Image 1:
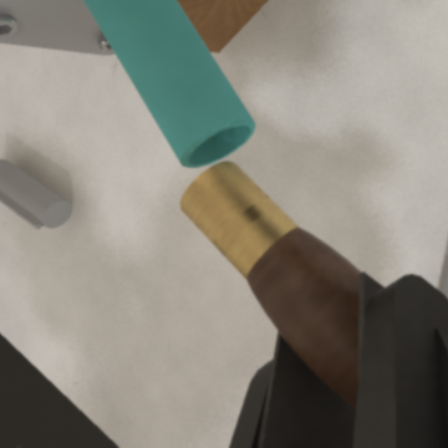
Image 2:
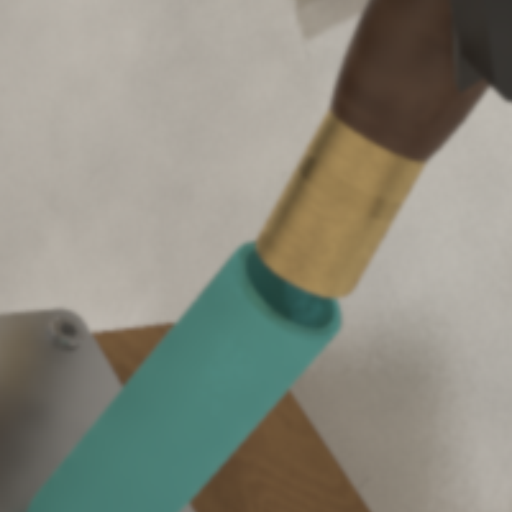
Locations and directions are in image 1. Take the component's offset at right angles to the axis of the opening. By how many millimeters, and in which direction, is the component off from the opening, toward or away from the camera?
3 mm toward the camera
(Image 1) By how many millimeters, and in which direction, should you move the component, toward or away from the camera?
3 mm away from the camera
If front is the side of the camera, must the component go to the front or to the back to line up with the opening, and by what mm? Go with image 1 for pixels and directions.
To the back, 3 mm.
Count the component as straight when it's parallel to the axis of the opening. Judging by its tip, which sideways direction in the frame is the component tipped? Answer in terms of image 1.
Left
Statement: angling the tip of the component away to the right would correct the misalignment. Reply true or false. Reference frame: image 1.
true
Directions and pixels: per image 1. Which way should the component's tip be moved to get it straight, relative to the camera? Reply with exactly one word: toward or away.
toward
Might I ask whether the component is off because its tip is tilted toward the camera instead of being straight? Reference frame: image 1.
No
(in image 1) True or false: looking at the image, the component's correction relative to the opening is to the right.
True
